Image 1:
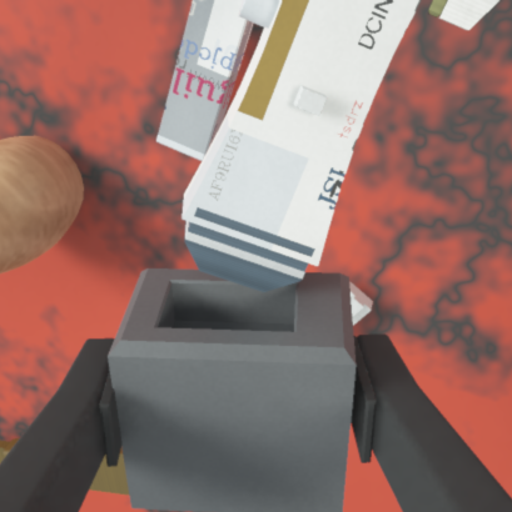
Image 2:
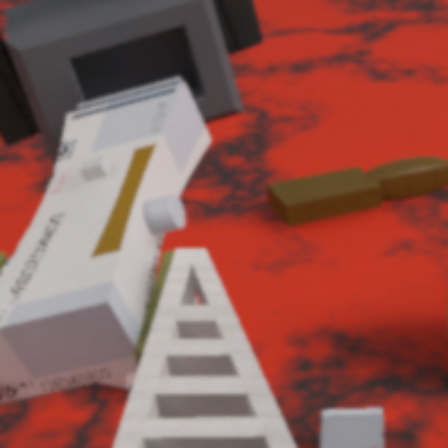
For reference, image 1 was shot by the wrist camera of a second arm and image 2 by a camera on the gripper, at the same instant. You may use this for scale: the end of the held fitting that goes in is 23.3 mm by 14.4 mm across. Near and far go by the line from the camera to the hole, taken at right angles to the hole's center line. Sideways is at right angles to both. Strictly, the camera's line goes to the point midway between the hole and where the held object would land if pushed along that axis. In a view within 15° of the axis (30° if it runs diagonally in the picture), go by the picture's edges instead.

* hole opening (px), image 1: (229, 304)
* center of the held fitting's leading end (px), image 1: (231, 273)
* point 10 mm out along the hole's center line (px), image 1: (227, 259)
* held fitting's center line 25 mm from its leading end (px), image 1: (279, 156)
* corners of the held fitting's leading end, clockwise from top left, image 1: (199, 254), (261, 275), (263, 292), (199, 270)
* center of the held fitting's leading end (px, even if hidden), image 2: (148, 105)
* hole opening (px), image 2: (139, 79)
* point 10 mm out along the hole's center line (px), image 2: (145, 90)
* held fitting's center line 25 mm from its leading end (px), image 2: (124, 164)
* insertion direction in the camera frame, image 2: [-0.34, -0.35, 0.87]
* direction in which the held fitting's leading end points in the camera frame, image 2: [-0.01, -0.57, 0.82]
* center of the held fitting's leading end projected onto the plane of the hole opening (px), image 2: (146, 100)
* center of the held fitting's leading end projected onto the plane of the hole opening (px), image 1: (231, 290)
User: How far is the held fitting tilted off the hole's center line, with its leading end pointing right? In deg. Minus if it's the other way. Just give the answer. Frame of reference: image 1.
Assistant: -22
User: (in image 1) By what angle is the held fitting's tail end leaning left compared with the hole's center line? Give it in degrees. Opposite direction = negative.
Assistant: -22
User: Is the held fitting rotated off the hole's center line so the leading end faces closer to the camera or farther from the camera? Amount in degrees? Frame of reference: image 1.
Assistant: 6° closer
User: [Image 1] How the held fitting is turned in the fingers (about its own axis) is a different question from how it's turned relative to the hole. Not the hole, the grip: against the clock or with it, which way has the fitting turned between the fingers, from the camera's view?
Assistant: against
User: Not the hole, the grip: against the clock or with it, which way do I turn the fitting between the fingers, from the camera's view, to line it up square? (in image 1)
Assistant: with
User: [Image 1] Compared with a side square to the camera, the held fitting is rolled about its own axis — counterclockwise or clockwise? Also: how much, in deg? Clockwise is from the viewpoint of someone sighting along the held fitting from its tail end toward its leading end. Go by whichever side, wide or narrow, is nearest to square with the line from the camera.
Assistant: 10° counterclockwise
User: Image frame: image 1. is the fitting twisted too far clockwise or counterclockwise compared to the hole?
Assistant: counterclockwise
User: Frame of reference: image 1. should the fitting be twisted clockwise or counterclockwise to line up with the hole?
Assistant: clockwise
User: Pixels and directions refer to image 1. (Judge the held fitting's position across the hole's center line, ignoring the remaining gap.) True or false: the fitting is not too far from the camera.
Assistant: False
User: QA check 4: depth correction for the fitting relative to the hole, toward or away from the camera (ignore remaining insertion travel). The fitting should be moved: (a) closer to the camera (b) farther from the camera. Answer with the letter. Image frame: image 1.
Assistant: a
